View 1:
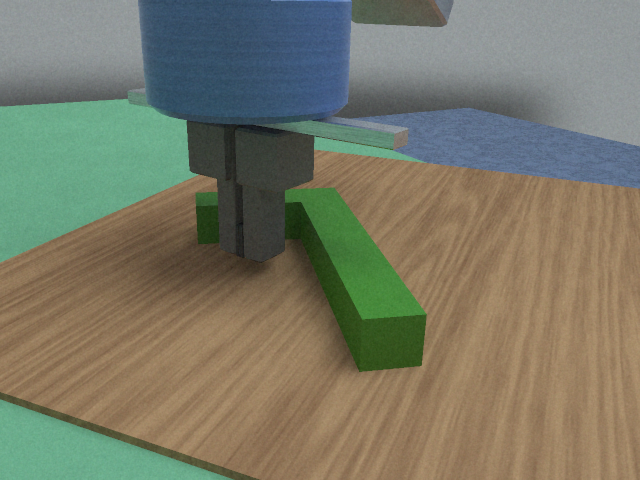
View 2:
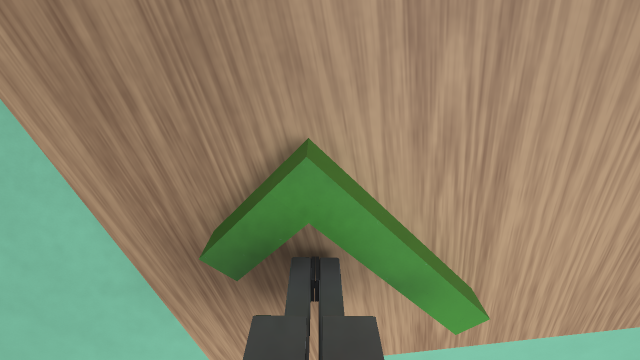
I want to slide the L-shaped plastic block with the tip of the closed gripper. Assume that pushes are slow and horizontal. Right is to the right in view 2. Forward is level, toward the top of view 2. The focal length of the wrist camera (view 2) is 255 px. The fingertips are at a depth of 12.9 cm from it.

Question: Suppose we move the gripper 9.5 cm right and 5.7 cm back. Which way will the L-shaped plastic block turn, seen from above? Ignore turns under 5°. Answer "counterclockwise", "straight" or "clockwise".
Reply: straight

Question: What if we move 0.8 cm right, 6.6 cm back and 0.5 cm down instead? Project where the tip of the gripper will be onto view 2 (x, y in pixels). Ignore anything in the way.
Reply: [328, 331]
